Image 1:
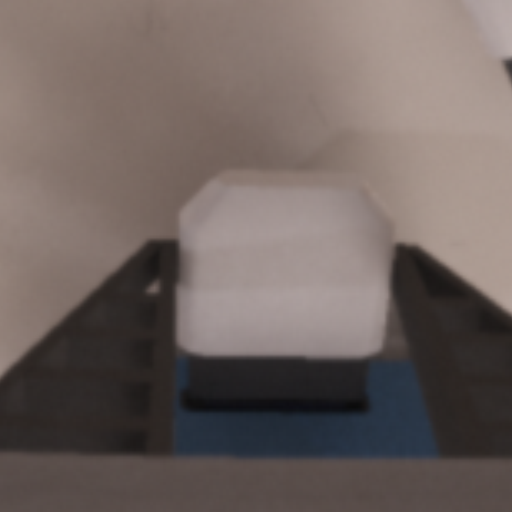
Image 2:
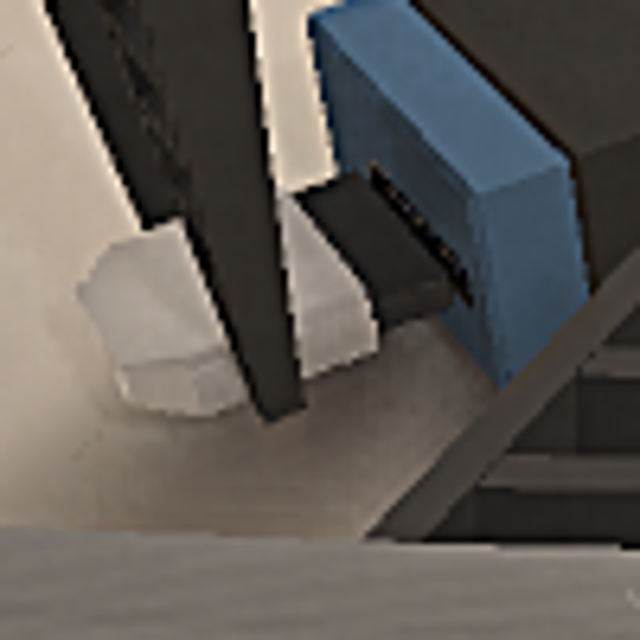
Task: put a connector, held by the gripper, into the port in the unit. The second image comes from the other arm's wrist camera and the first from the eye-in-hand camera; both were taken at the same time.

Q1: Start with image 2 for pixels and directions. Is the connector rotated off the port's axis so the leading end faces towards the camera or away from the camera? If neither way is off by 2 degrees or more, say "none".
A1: none

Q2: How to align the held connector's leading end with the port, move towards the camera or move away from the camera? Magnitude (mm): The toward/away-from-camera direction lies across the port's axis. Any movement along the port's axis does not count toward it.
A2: Towards, 0.1 mm
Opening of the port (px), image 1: [275, 400]
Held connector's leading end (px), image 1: [276, 392]
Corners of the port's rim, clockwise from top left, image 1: [186, 390], [361, 392], [365, 410], [185, 407]
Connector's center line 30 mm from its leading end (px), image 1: [289, 214]
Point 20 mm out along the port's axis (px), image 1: [283, 287]
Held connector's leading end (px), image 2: [405, 234]
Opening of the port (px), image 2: [418, 230]
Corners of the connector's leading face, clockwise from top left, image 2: [357, 166], [450, 275], [457, 307], [363, 197]
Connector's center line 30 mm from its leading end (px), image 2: [148, 329]
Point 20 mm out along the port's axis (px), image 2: [248, 292]
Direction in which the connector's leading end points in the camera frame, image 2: [0.88, -0.33, 0.34]
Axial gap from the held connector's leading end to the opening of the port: 1.5 mm
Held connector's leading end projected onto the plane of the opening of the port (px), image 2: [418, 230]
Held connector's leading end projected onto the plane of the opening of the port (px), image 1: [275, 400]
